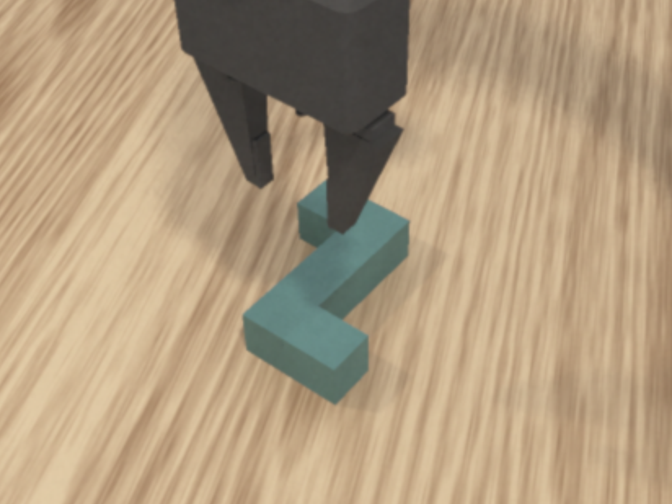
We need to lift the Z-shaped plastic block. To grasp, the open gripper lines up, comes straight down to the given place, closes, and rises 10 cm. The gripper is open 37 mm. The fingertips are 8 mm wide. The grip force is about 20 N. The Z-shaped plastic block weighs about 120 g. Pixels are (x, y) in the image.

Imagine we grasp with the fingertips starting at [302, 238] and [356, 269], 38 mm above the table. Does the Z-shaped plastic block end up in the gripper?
No.
